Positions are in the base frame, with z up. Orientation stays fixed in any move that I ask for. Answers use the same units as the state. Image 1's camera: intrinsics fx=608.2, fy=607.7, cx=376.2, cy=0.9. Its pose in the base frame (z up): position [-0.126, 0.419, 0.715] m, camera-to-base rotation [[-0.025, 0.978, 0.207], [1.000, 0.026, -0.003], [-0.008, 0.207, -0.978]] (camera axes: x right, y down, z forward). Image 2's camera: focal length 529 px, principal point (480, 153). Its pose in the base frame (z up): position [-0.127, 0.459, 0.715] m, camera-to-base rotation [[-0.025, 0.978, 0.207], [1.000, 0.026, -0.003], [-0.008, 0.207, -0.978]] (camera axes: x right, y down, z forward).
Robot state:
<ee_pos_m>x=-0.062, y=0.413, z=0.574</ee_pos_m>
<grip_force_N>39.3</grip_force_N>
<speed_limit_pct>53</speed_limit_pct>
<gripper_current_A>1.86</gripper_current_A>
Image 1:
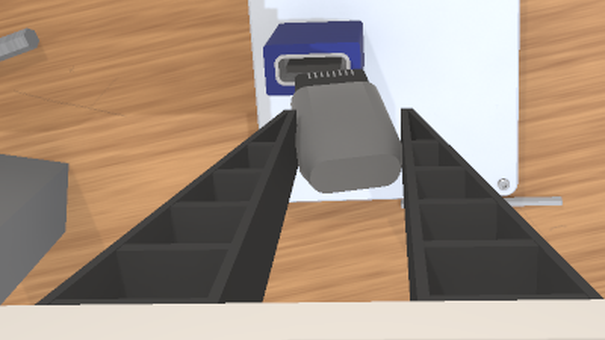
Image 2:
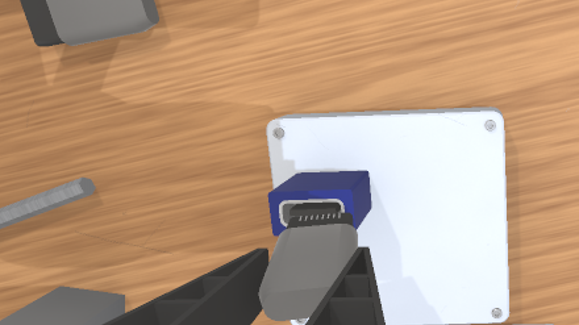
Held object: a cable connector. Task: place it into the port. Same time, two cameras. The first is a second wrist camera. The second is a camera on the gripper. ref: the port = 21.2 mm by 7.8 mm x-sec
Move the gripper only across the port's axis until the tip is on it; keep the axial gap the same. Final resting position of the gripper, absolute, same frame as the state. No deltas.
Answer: x=-0.063, y=0.407, z=0.574
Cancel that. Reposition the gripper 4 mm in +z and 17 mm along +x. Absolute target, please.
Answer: x=-0.045, y=0.413, z=0.578
